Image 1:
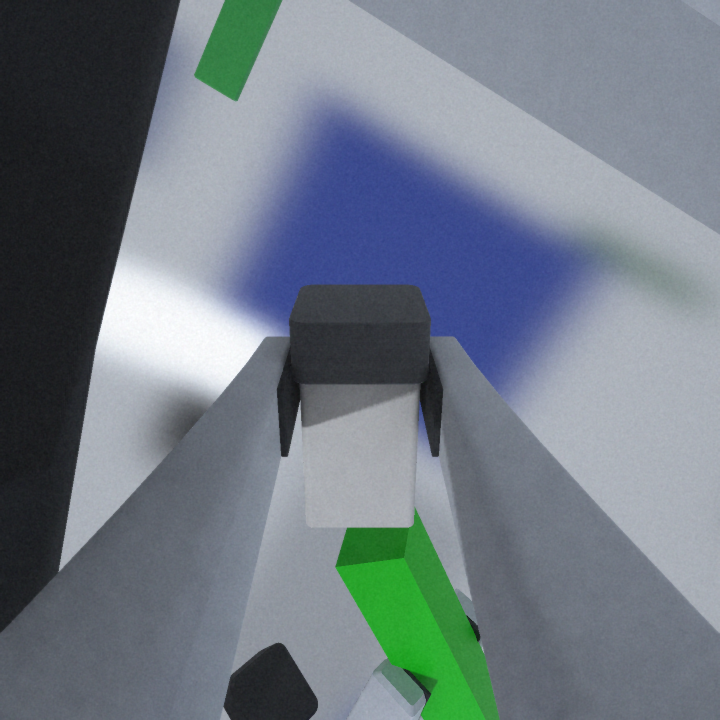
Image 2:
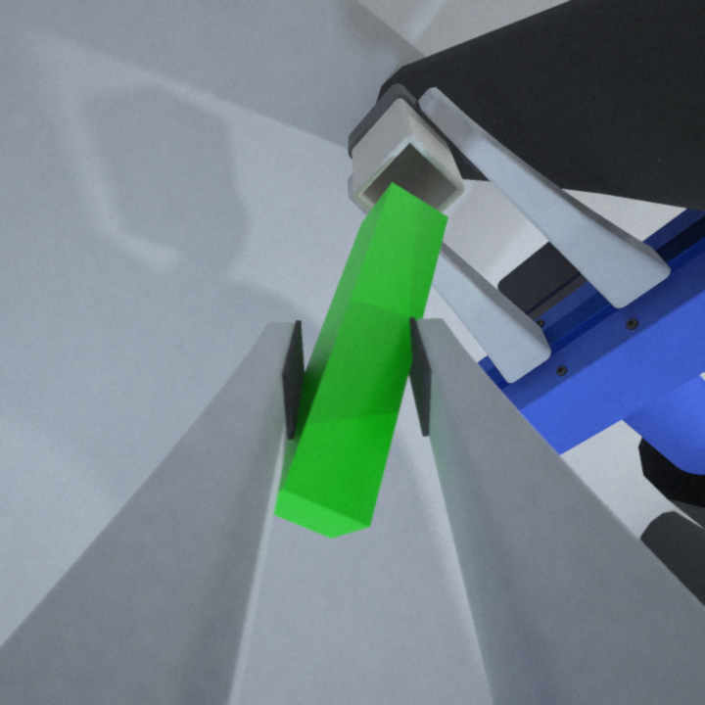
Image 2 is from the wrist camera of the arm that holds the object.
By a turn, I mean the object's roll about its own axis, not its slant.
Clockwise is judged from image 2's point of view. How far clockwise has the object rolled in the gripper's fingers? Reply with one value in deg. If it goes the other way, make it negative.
28

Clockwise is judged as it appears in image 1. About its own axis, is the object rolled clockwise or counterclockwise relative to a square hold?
counterclockwise

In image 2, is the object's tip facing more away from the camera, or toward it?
away
